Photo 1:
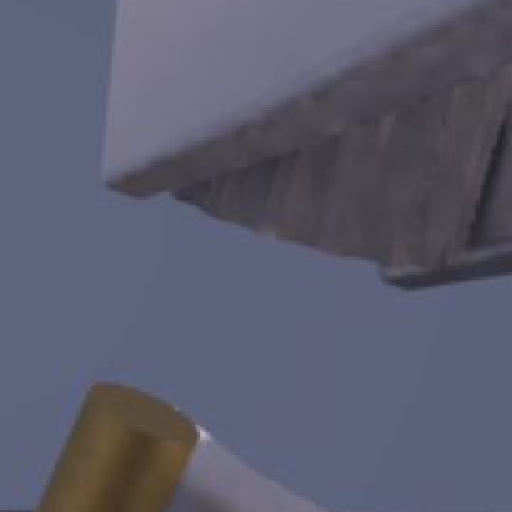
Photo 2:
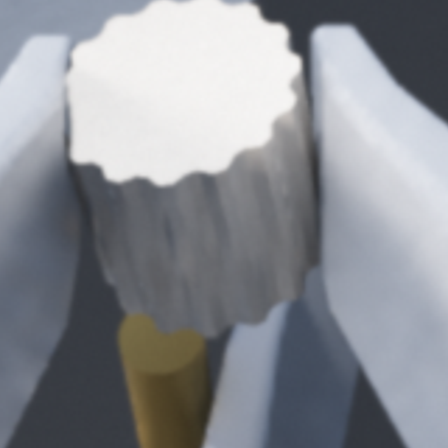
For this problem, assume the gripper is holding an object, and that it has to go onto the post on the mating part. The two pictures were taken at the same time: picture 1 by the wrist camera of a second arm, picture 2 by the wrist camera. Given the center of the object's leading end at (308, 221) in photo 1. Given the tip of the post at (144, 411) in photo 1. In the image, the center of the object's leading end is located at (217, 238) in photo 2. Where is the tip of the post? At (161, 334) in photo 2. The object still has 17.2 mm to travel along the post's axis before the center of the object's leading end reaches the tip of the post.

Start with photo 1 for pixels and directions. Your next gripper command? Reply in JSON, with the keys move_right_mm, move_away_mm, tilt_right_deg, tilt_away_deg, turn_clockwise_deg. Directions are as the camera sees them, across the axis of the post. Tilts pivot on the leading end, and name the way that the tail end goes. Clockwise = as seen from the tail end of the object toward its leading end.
{"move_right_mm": -5.0, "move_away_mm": -4.6, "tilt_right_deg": 9, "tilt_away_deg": -1, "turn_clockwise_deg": 0}
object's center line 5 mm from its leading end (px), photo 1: (326, 156)
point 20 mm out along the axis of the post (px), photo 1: (255, 169)
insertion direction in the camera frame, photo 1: [-0.37, 0.89, 0.25]
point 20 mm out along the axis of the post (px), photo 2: (143, 231)
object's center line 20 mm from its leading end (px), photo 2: (179, 98)
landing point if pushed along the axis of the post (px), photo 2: (227, 325)
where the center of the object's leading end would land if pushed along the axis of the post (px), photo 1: (213, 423)
